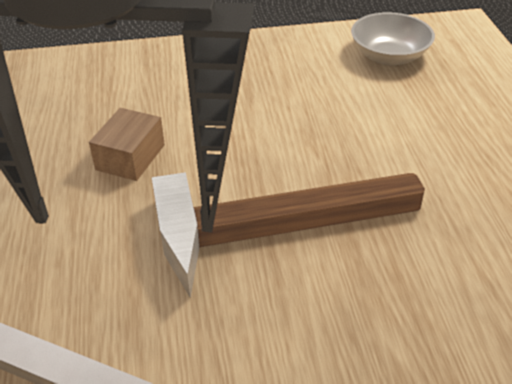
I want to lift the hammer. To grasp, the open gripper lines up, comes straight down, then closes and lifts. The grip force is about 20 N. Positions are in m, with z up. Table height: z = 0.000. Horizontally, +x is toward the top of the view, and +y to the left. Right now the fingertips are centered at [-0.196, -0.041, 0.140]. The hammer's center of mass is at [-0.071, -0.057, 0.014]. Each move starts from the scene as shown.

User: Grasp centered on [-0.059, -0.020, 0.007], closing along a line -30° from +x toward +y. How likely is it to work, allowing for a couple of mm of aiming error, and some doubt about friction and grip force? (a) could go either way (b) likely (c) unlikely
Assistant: c

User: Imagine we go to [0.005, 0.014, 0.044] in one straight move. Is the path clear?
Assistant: Yes.

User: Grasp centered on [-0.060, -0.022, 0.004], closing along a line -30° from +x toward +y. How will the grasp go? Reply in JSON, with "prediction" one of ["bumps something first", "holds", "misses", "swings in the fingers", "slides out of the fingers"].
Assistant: {"prediction": "slides out of the fingers"}

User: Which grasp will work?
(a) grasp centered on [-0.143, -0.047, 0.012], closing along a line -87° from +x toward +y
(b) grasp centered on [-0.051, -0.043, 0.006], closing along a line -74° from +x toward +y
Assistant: (b)
